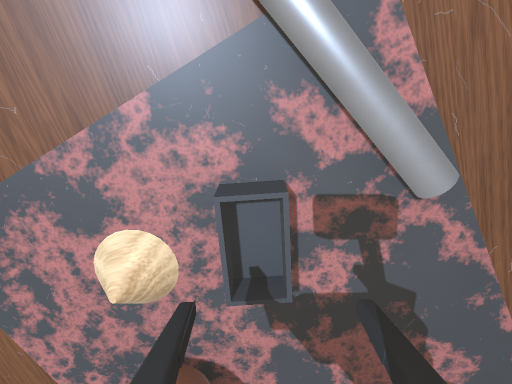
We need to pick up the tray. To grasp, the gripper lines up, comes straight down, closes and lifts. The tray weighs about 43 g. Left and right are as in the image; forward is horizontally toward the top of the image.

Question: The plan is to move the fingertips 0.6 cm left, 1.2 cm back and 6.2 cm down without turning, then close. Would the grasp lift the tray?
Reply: No.

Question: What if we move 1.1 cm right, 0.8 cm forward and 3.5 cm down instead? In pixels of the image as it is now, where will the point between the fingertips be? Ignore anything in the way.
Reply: (289, 254)

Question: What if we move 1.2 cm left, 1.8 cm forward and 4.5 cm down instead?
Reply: (251, 232)

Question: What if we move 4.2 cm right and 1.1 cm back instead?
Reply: (359, 323)
